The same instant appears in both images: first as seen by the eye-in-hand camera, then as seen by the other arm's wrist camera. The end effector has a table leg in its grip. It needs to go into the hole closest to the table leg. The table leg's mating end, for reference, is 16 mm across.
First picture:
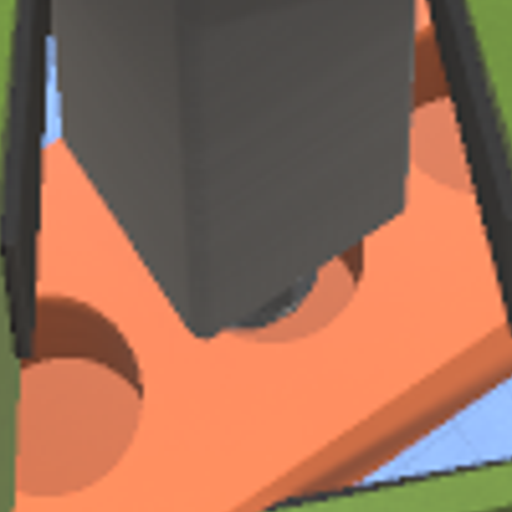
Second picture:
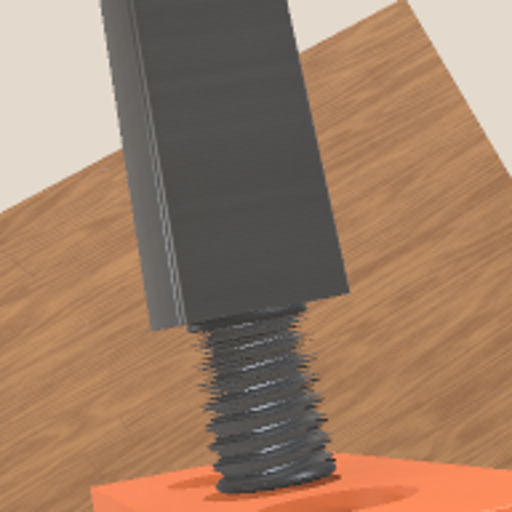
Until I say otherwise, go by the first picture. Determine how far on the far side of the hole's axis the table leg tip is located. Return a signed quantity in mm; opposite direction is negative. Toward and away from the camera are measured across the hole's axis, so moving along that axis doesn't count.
0.0

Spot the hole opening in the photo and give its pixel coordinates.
(266,245)

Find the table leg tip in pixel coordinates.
(233,246)

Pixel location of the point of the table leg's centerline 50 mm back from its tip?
(227,33)

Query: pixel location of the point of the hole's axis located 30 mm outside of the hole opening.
(256,128)

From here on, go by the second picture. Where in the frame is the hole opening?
(271,487)

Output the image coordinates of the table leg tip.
(276,481)

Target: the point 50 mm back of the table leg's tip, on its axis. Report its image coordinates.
(204,89)

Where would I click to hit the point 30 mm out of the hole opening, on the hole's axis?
(230,248)

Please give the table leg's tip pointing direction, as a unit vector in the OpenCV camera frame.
[0.18, 0.98, 0.02]

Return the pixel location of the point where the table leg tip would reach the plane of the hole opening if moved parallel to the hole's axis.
(277,484)

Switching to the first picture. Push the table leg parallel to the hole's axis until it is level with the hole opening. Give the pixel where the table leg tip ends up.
(233,247)
